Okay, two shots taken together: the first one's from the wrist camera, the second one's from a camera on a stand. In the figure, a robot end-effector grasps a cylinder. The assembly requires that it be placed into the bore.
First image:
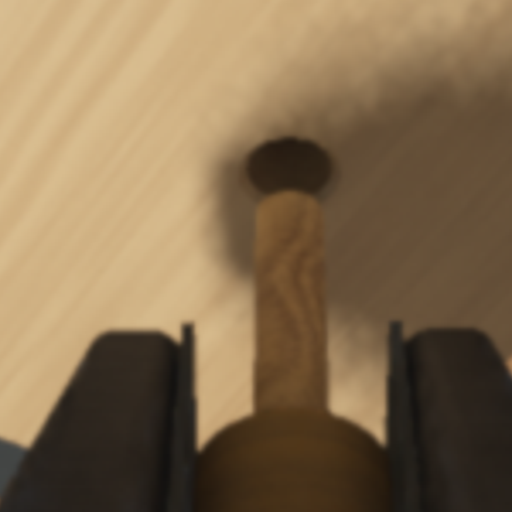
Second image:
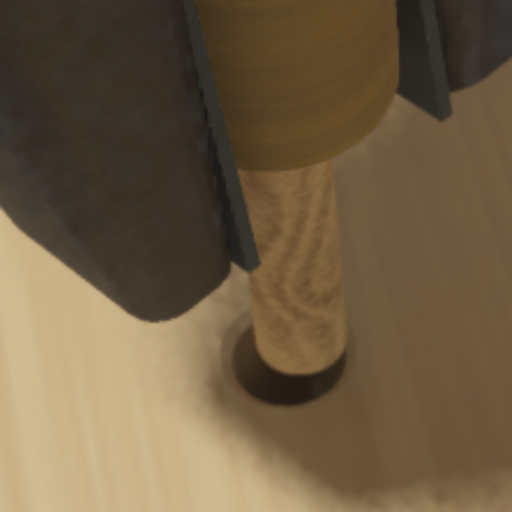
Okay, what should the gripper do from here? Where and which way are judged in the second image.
Move the cylinder 1.1 mm to the left and 1.5 mm away from the viewer. Then slide it straight in.
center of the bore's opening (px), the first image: (289, 174)
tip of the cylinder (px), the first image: (289, 216)
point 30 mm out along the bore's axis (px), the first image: (292, 415)
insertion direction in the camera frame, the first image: [-0.02, -0.57, 0.82]
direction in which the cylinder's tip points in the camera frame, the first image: [-0.02, -0.57, 0.82]
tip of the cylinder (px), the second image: (301, 336)
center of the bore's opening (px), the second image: (288, 352)
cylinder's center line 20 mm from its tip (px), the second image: (283, 170)
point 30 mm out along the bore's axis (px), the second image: (258, 100)
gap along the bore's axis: 4.0 mm
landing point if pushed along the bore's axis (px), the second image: (304, 366)
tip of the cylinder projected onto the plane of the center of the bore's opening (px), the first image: (289, 188)
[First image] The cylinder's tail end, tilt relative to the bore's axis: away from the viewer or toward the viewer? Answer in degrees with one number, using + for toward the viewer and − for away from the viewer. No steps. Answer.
0.0
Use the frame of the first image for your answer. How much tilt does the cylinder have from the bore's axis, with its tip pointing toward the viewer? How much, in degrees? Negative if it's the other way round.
0.0
